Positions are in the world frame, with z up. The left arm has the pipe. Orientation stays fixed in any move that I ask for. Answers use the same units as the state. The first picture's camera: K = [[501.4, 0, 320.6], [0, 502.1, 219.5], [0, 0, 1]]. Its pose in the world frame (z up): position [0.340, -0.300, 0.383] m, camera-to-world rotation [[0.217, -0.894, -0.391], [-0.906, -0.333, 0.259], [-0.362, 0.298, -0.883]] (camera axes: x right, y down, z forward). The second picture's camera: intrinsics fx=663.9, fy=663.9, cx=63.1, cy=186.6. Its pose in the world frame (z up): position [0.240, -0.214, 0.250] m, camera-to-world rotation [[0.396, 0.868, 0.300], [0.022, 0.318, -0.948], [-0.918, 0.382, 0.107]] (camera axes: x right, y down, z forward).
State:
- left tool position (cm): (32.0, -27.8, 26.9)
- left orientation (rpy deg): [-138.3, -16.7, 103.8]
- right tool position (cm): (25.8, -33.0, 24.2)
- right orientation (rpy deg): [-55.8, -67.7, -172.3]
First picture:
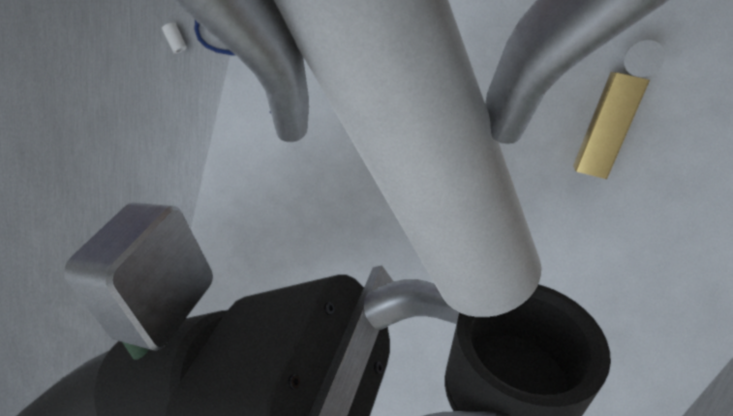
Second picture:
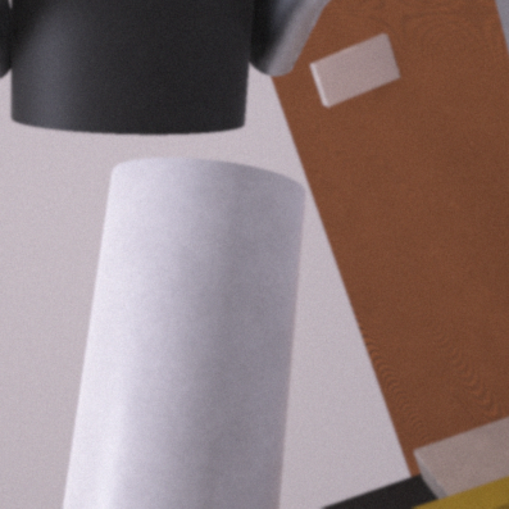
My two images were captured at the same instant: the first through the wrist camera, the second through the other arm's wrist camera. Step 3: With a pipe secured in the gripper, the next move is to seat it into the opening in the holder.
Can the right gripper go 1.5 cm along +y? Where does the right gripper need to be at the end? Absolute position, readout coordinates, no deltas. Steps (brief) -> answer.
Now at (25.8, -33.0, 24.2)
Move by (0.0, 1.5, 0.0)
x: 25.8 + 0.0 = 25.8
y: -33.0 + 1.5 = -31.5
z: 24.2 + 0.0 = 24.2
Final answer: (25.8, -31.5, 24.2)
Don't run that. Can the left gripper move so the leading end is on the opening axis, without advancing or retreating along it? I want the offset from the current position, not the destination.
(-0.3, -1.6, 1.1)
